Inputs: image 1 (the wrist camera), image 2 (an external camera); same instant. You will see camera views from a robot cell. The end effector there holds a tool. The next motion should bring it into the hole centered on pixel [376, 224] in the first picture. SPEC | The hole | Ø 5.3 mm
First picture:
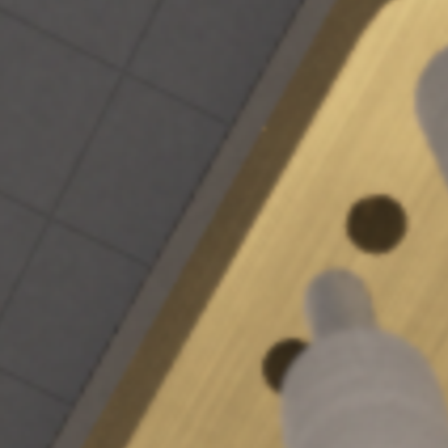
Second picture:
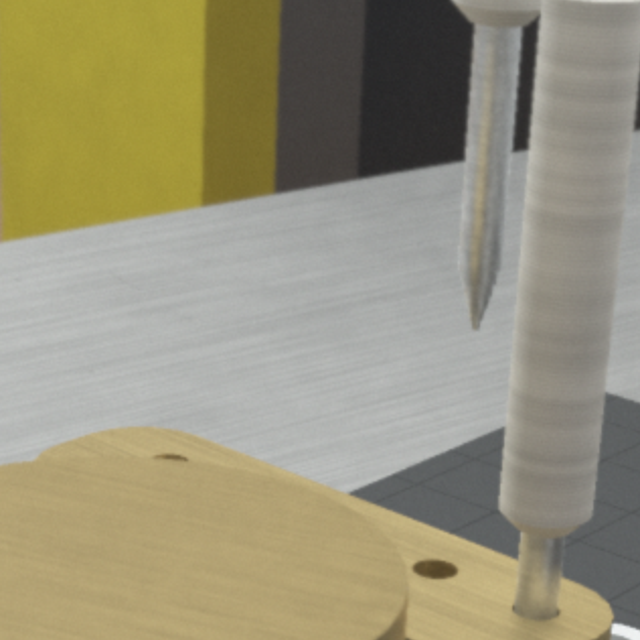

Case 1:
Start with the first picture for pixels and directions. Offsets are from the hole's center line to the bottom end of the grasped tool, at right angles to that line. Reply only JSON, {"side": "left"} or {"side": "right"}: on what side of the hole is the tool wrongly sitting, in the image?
{"side": "left"}
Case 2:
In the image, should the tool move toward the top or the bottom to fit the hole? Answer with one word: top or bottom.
bottom
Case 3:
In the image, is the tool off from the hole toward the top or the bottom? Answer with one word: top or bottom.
top
